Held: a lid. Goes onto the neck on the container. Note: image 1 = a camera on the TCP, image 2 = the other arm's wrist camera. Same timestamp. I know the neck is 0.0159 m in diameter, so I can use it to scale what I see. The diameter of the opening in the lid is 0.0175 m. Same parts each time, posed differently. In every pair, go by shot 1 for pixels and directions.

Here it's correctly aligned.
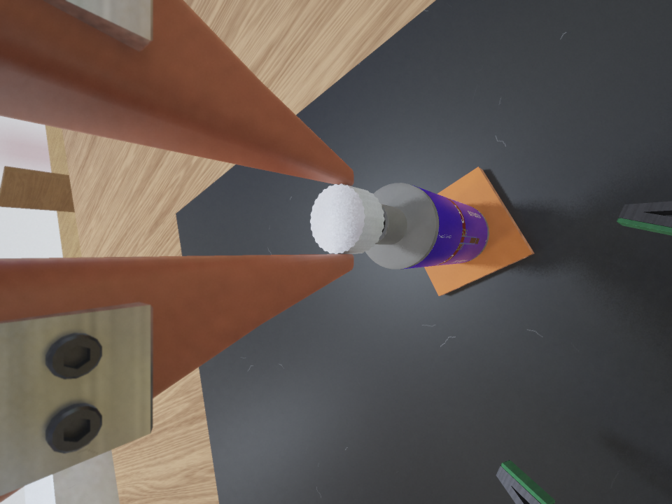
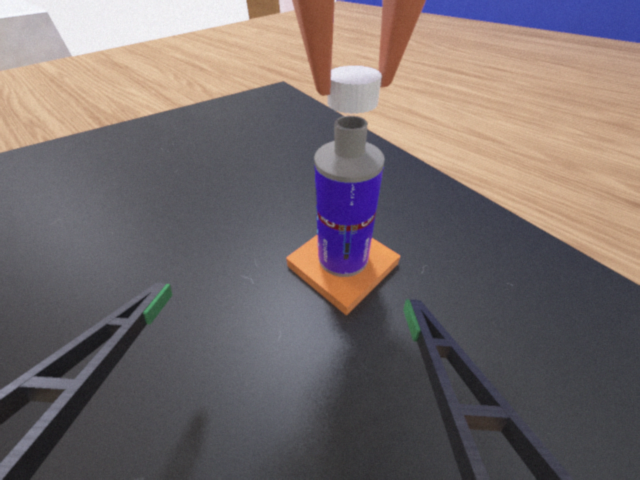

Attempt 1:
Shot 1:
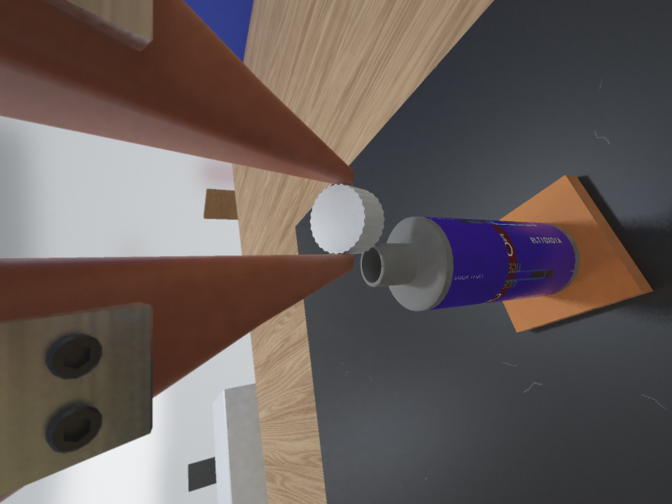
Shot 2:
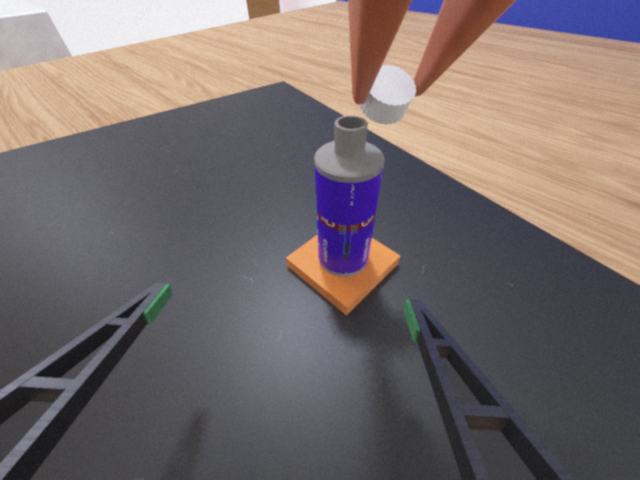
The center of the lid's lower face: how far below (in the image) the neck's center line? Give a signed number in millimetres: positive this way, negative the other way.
-16

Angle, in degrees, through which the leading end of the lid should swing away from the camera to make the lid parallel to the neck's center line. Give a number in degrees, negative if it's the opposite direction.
-25

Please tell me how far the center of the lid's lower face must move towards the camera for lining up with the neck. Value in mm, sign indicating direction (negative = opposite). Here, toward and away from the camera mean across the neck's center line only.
1
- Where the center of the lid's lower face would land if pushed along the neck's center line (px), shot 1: [370, 222]
